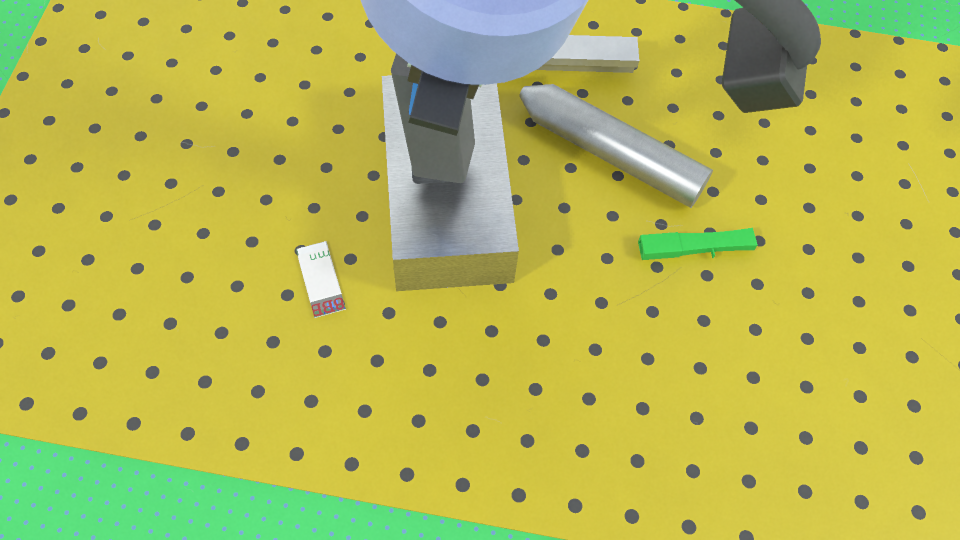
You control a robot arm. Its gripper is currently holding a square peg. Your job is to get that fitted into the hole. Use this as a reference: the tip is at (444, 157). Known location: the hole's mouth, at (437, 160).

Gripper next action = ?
Swing the square peg's top 5° right, pivoting on its tip. Turn it 18° counterclockwise, as seen from its top. Shift the square peg 3.5 mm left and 7.5 mm away from the camera. Then slide it straight in.
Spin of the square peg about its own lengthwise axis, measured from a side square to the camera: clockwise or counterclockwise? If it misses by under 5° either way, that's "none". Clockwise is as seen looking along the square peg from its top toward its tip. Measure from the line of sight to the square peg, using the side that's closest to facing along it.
Clockwise
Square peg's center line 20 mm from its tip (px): (440, 135)
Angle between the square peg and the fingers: 19°
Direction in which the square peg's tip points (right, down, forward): [0.06, 0.46, 0.89]
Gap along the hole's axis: 13.4 mm
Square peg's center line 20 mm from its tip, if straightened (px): (444, 135)
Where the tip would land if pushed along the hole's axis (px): (444, 171)
